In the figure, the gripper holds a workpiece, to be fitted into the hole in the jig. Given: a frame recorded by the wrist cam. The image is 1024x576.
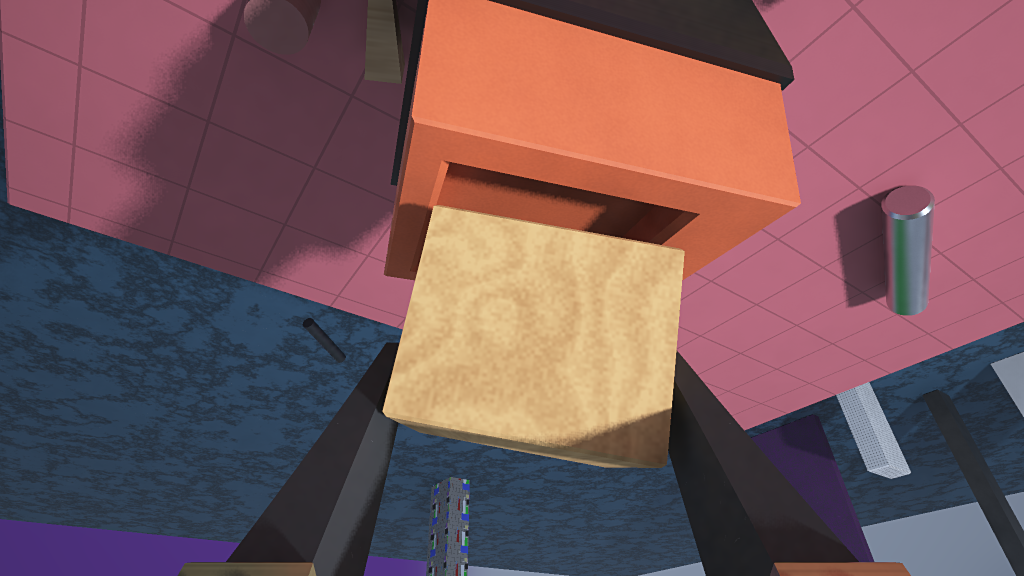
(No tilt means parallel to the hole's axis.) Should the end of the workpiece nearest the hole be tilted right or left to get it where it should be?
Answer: left
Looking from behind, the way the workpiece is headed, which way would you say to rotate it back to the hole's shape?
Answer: Clockwise.
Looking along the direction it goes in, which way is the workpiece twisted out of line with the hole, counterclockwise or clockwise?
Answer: It's twisted 13° counterclockwise out of line.
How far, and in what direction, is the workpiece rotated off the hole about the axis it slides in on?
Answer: 13 degrees counterclockwise
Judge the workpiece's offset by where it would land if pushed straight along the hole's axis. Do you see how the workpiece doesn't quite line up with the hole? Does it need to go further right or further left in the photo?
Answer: It needs to go further left.
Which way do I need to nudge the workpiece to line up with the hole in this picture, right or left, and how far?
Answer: Left, 3.3 mm
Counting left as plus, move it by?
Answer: 3.3 mm
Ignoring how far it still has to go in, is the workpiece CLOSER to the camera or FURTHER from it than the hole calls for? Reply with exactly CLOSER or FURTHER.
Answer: FURTHER
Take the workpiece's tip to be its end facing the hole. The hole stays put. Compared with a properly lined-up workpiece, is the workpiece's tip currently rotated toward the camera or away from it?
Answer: The tip is rotated 3° toward the camera.
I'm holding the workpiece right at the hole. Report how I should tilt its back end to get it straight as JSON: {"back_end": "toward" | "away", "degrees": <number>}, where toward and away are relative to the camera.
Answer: {"back_end": "toward", "degrees": 3}
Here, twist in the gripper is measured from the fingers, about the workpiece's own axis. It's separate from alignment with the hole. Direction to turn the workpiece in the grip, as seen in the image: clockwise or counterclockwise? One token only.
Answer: counterclockwise
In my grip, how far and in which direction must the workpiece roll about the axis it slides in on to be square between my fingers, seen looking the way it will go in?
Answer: 2° counterclockwise
